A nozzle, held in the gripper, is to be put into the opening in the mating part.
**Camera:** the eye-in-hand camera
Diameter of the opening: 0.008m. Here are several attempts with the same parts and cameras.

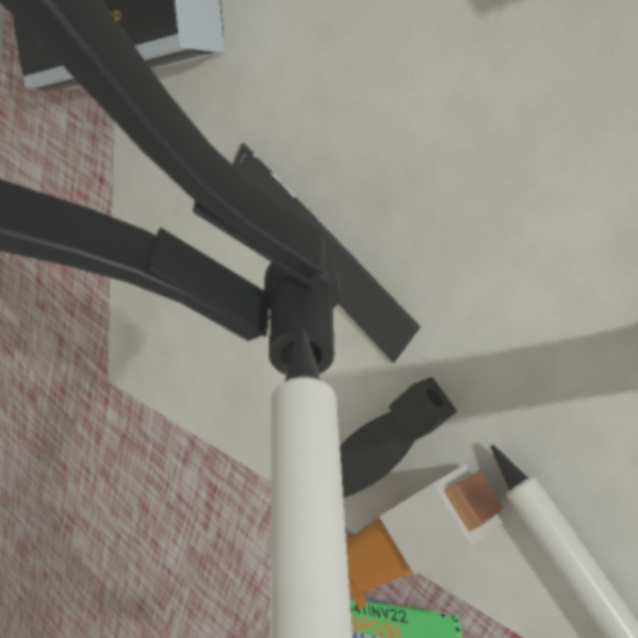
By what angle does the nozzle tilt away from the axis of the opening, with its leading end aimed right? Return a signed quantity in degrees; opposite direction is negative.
-1

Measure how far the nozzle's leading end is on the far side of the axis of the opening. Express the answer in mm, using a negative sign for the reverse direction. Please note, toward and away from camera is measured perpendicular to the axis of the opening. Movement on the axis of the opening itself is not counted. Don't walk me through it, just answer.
-8.5

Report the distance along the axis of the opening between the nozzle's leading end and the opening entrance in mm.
2.3 mm

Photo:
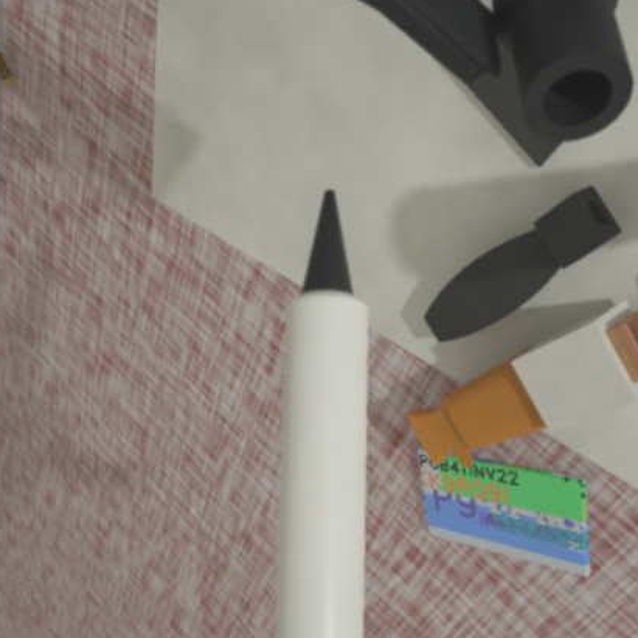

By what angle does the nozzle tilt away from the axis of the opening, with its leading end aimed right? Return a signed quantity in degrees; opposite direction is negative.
5

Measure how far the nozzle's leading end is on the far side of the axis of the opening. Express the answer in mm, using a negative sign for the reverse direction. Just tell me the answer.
7.8

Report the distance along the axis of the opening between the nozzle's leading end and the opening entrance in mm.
0.4 mm

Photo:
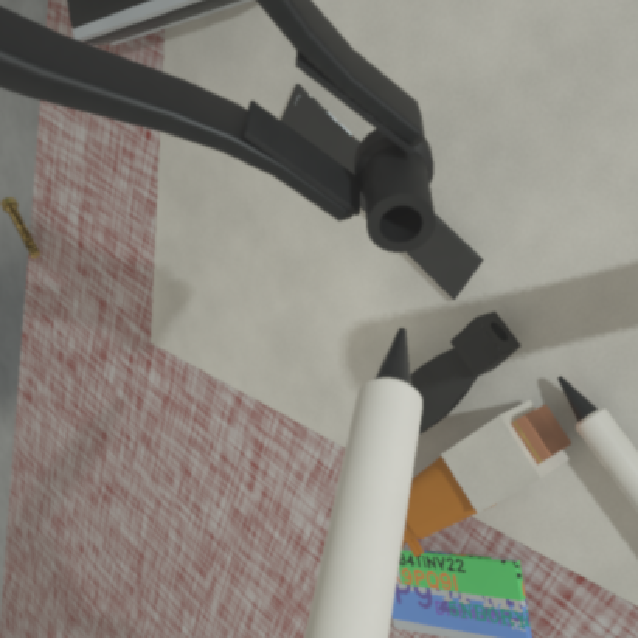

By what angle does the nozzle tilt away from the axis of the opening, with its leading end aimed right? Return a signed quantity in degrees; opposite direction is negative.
12

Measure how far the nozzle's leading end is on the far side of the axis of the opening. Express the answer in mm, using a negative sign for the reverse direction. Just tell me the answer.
9.4

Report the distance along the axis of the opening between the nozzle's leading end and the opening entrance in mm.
18.7 mm

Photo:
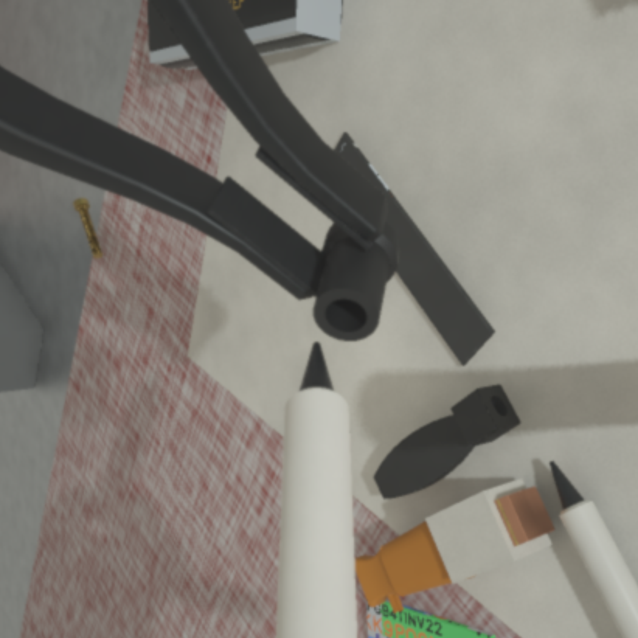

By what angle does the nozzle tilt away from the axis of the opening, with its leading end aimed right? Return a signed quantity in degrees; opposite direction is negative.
-10

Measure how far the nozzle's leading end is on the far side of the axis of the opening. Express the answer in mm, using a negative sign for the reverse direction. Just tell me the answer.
2.4

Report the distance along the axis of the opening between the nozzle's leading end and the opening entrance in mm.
7.1 mm

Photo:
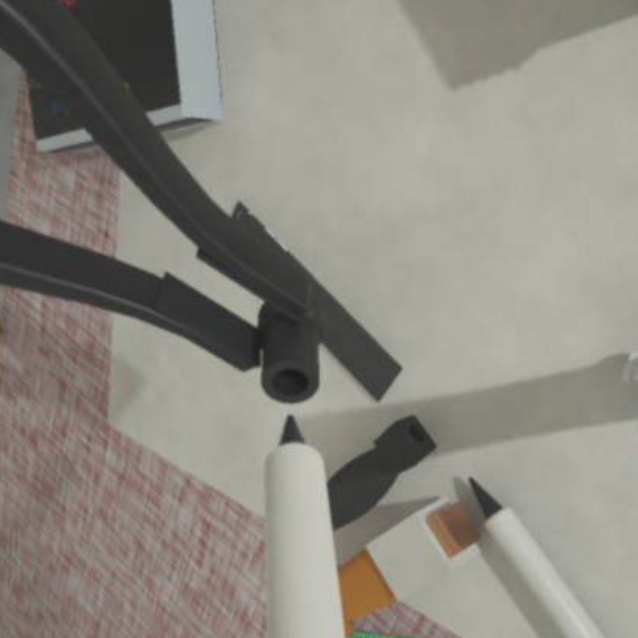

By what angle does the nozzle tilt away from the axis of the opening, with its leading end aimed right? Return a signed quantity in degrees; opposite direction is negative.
-3

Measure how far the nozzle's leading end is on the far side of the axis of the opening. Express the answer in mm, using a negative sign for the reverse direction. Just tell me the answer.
-3.6

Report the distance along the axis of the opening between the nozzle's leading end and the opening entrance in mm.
14.3 mm

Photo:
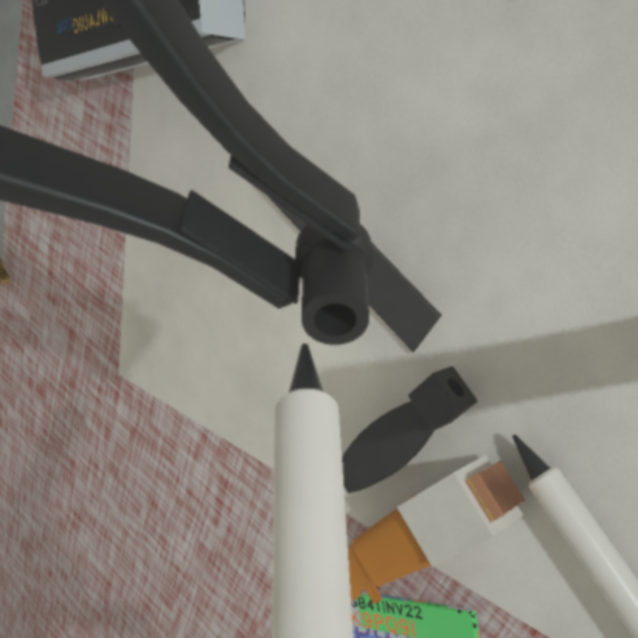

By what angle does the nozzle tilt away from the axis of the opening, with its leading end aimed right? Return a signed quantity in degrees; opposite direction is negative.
-2

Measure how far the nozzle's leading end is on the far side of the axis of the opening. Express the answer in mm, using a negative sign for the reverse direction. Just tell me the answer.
2.4

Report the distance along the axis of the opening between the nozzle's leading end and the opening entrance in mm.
4.5 mm

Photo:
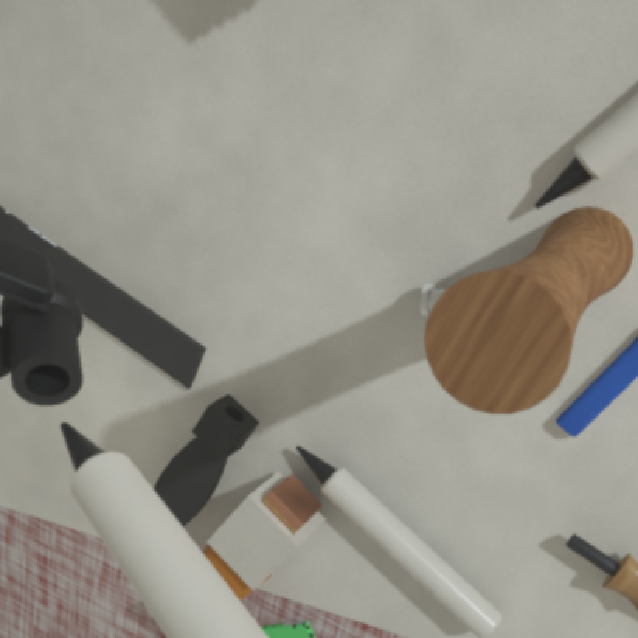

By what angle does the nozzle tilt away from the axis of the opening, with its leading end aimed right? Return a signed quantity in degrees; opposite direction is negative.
-18

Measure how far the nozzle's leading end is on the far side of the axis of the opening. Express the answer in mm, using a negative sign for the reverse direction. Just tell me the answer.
0.9

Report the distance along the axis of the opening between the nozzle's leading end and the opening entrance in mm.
11.5 mm

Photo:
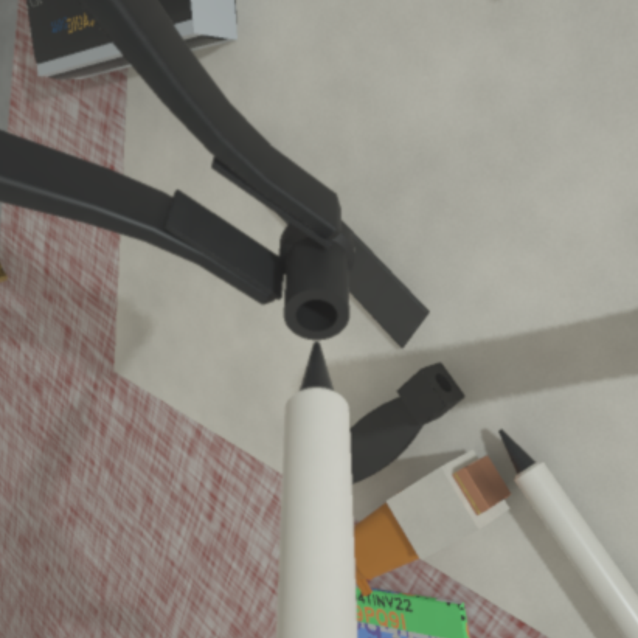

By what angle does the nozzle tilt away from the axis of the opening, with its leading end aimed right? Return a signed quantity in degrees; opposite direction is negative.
0

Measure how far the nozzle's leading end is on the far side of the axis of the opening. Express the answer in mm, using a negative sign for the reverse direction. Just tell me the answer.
0.0

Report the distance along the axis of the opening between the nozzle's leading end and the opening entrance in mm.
8.2 mm
